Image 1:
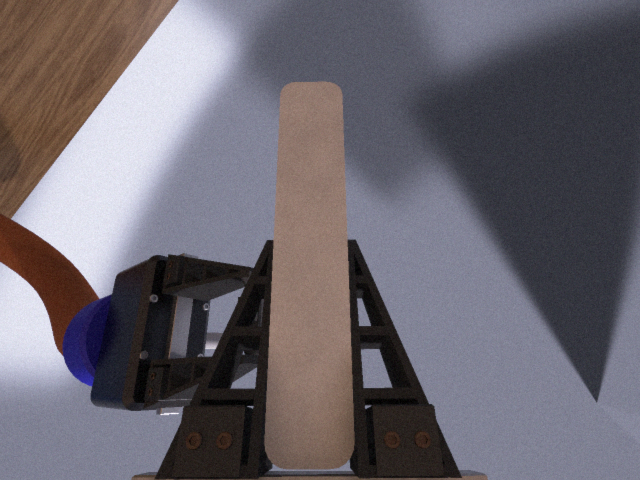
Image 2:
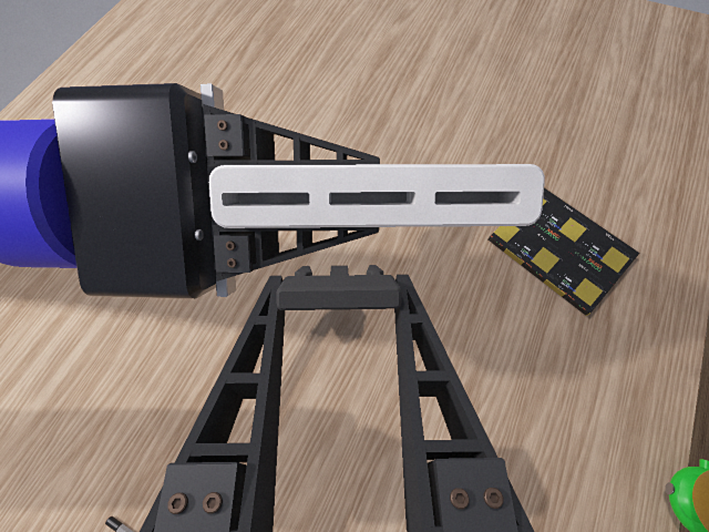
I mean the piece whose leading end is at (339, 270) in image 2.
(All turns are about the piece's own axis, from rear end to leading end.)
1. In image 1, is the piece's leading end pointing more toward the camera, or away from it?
toward
